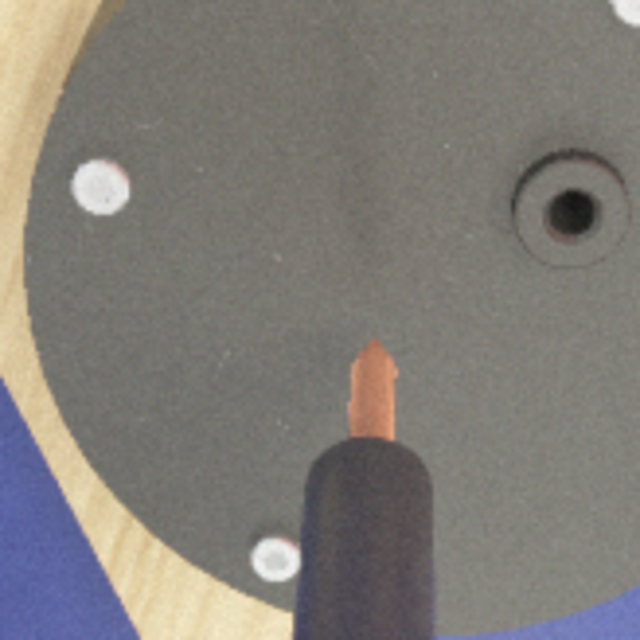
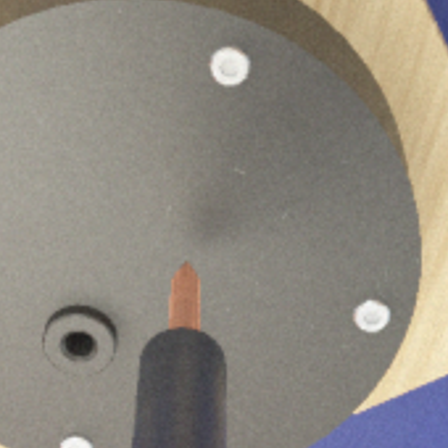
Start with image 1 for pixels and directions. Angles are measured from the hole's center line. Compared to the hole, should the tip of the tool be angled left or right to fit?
Left.

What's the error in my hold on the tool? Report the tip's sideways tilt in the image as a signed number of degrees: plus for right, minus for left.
2°

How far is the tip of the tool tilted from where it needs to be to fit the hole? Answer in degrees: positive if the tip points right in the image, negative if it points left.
+2°

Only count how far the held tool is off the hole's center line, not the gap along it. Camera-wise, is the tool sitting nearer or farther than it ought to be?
farther

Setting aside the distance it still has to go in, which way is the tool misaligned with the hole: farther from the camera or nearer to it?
Farther

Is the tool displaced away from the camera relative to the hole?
Yes

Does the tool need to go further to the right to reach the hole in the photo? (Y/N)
Y

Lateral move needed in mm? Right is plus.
25.0 mm

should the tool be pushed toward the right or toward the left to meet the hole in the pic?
toward the right
